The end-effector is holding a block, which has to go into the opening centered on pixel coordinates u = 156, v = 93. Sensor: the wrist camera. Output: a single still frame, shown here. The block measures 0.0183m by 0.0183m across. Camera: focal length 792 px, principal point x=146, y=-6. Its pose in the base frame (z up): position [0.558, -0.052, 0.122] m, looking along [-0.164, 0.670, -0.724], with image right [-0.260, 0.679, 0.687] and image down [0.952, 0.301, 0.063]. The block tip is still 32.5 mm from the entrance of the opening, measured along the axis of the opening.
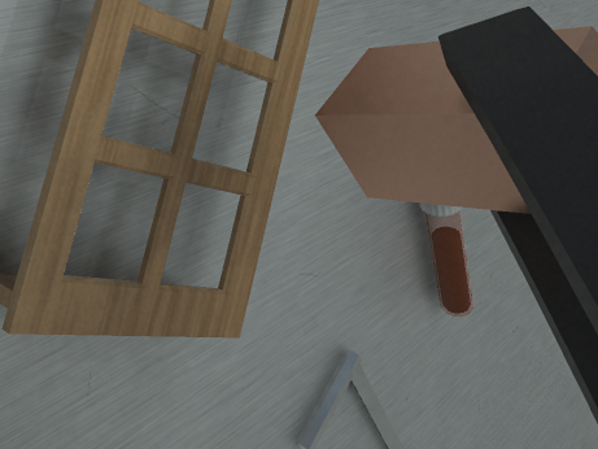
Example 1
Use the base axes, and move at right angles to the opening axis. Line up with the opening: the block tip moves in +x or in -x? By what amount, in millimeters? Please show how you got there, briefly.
Move down in the image ≈ 2.8 mm, along [1.00, 0.08, 0.00]
Move away from the camera ≈ -19.5 mm, along [-0.08, 1.00, 0.00]
x: 2.8 × 1.0 + -19.5 × -0.08 = 4.4 mm
=> 4.4 mm +x
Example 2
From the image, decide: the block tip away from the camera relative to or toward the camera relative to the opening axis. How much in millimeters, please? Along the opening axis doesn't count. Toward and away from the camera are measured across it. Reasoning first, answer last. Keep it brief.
Tip at x=364, y=121, opening at x=156, y=93
Gap along the axis ≈ 32.5 mm
Pushed straight in, it lands at x=224, y=93
Its miss has a component of 66.5 px away from the camera
Scale that way ≈ 3.41 px/mm
Offset = 66.5 / 3.41 = 19.5 mm
=> 19.5 mm away
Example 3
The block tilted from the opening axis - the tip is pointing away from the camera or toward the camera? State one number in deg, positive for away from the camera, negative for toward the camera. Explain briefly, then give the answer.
If it were straight, the block would be seen about 60° from end-on
It's seen about 48° from end-on
Its back end leans 60 - 48 = 12° toward the camera, so its tip points away from the camera
=> 12
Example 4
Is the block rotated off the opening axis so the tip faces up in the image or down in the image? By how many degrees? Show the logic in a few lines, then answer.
Tip at x=364, y=121
20 mm back along its center line: x=464, y=121
If it were straight, that would be at x=476, y=144
The difference has a component of 19.4 px up in the image
At about 6.41 px/mm, that's 19.4 / 6.41 = 3.0 mm
Its back end leans asin(3.0 / 20) = 9° that way, so its tip points down in the image
=> 9° down
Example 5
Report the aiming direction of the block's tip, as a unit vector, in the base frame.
[0.13, 0.22, -0.97]
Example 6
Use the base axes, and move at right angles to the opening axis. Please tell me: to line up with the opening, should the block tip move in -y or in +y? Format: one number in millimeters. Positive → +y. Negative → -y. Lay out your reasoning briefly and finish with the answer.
Move down in the image ≈ 2.8 mm, along [1.00, 0.08, 0.00]
Move away from the camera ≈ -19.5 mm, along [-0.08, 1.00, 0.00]
y: 2.8 × 0.08 + -19.5 × 1.0 = -19.3 mm
=> -19.3
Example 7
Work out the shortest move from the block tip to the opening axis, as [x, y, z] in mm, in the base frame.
[4.3, -19.2, 0.0]
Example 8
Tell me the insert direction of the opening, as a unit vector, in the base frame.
[0.00, 0.00, -1.00]
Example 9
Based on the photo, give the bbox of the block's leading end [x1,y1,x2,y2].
[316, 55, 408, 190]
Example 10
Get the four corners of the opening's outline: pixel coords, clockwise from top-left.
x=134, y=27, x=203, y=55, x=178, y=154, x=104, y=136
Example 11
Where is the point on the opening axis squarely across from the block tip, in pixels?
x=298, y=124
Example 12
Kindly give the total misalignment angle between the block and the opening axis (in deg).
15
